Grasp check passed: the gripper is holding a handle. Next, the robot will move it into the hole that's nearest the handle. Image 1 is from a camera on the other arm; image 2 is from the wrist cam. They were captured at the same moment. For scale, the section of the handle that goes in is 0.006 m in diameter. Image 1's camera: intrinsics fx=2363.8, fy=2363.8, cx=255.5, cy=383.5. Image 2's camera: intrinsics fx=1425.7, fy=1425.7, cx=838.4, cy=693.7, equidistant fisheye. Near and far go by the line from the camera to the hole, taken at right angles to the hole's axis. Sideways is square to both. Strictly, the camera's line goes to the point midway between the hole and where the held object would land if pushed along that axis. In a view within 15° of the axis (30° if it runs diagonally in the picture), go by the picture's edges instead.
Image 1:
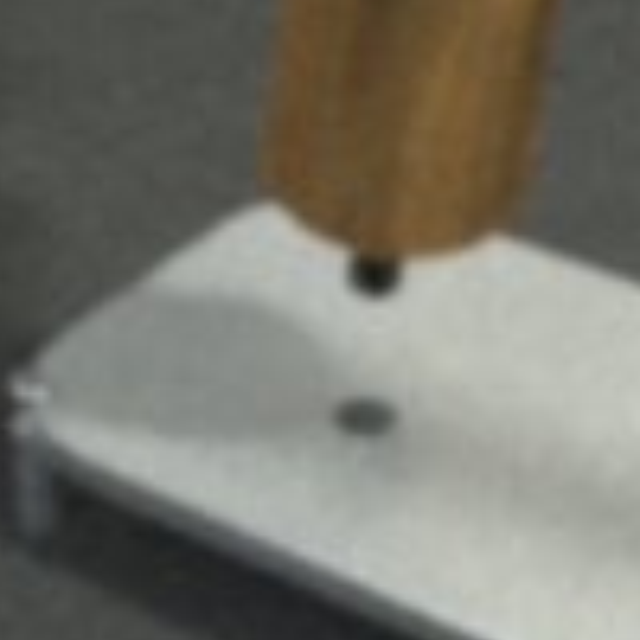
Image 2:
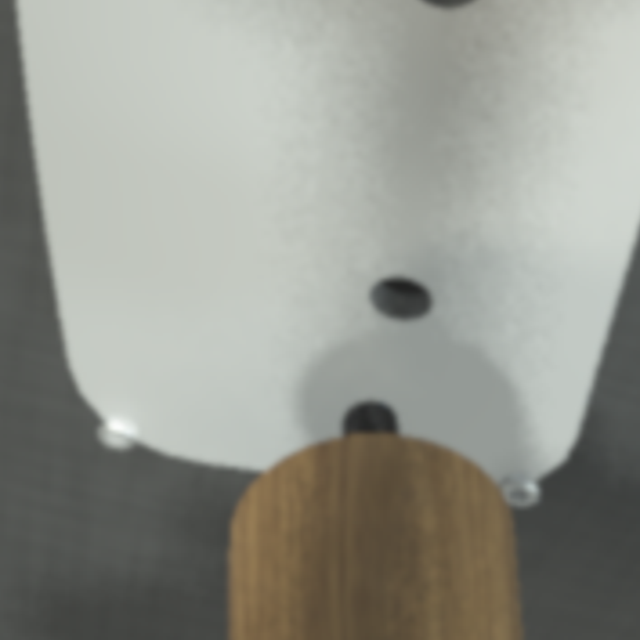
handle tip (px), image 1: (373, 280)
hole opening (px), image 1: (366, 416)
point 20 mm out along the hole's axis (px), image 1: (369, 257)
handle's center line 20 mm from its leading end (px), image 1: (395, 140)
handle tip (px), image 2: (370, 420)
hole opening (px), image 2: (401, 299)
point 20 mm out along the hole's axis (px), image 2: (369, 445)
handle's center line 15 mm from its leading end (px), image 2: (371, 524)
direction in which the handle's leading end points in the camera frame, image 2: [-0.24, -0.78, 0.58]
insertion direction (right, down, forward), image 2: [-0.01, -0.89, 0.45]
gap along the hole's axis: 17.1 mm
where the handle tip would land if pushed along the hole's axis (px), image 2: (397, 296)
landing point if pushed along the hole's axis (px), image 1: (370, 415)
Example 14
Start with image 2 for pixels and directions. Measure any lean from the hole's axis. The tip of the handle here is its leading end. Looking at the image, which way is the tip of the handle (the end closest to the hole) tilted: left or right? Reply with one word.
left
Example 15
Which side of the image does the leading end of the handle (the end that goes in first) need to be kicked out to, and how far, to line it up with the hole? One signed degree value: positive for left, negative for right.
-8°
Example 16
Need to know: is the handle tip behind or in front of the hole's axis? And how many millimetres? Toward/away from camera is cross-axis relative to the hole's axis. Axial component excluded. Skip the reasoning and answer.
0.3 mm in front
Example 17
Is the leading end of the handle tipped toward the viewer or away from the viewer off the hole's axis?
away
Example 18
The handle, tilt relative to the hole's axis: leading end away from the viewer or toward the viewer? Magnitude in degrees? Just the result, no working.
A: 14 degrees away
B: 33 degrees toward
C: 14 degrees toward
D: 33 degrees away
A
